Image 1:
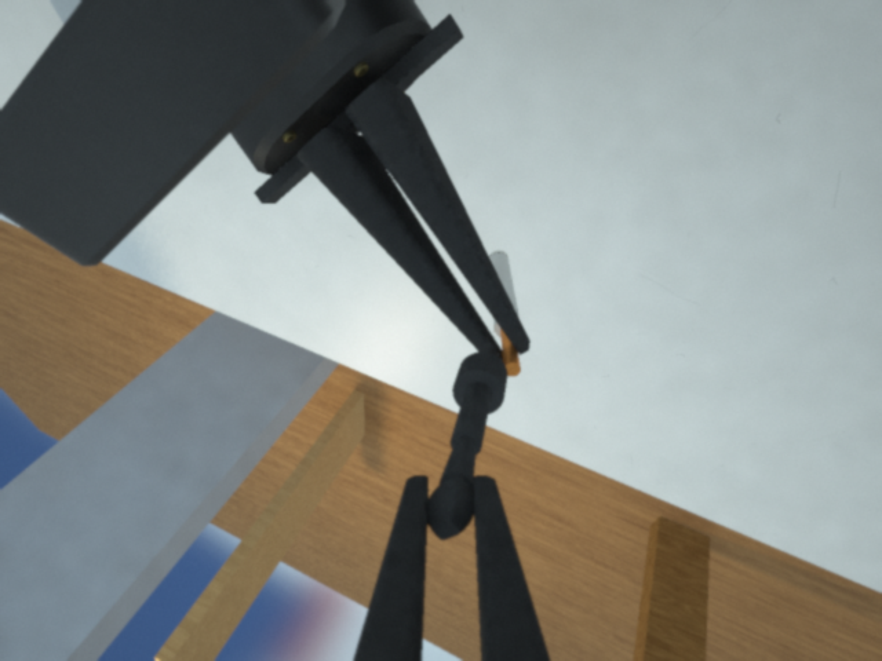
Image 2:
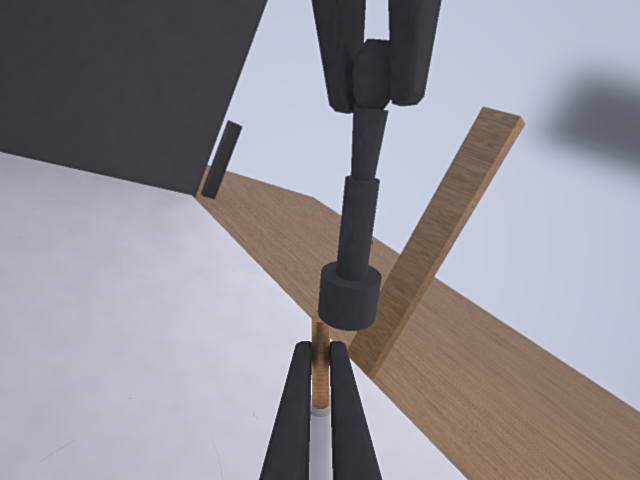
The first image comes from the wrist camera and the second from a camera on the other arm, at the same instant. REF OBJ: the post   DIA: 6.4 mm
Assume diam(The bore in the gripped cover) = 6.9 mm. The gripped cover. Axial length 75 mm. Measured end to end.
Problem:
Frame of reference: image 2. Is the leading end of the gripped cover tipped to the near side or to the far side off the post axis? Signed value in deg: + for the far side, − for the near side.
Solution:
7
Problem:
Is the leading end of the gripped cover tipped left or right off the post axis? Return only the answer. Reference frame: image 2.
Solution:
left
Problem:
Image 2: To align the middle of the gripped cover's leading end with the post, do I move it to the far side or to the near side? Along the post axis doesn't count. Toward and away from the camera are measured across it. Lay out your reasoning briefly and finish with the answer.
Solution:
Image 2: leading end at (346, 314), post at (320, 317)
Image 1: leading end at (483, 373), post at (512, 369)
Let g be the gap along the axis, d the offset away from image 2's camera, and s the offset to the right in image 2
s ≈ 8.4 mm
In image 2 it looks 1.1 mm out along the axis: 0.89 g + 0.45 d - 0.02 s = 1.1
In image 1 it looks 0.0 mm out along the axis: 0.54 g + 0.77 d + 0.35 s = 0.0
Solving: g = 5.2 mm, d = -7.5 mm
Final answer: far side
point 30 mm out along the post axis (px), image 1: (518, 419)
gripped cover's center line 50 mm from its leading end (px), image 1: (462, 460)
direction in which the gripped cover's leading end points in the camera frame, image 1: [0.19, -0.42, 0.89]
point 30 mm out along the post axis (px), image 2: (320, 231)
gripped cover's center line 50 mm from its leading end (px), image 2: (365, 150)
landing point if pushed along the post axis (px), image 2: (346, 329)
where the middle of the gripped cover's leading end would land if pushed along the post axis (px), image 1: (482, 365)
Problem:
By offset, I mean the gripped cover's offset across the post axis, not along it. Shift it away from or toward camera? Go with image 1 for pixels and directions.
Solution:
Away
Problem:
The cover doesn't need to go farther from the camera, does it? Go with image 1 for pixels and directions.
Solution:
Yes, it does.
